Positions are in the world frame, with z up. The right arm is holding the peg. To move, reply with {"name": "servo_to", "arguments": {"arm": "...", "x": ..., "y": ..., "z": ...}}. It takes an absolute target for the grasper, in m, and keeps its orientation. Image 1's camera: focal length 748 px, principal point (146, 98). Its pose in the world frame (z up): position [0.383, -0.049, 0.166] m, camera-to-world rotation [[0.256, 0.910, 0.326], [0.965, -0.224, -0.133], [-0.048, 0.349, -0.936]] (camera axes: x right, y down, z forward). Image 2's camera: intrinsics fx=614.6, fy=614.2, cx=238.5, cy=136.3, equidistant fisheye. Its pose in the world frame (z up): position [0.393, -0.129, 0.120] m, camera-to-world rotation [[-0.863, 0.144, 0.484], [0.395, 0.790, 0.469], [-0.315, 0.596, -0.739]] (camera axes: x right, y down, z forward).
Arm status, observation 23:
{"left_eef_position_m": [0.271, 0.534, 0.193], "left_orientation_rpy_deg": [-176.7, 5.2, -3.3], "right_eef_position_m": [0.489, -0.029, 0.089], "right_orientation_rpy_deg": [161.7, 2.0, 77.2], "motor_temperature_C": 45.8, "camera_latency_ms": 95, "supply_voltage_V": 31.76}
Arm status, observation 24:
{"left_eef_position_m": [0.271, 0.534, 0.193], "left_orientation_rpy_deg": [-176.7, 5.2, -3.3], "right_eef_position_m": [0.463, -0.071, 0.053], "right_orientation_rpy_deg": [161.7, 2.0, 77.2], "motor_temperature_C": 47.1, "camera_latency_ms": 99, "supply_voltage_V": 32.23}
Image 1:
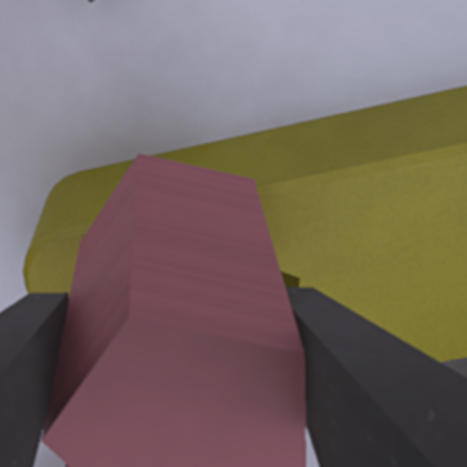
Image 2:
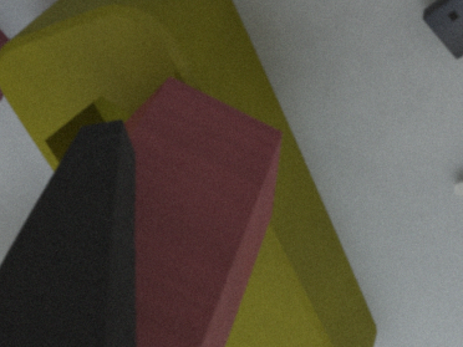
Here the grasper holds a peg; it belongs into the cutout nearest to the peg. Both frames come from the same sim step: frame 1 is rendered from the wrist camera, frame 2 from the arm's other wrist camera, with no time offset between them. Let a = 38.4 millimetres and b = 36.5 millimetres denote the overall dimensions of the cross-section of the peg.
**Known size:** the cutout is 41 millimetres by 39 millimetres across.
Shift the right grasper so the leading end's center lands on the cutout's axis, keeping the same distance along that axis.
{"name": "servo_to", "arguments": {"arm": "right", "x": 0.486, "y": -0.069, "z": 0.053}}
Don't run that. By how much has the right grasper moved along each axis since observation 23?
[-0.026, -0.042, -0.036]
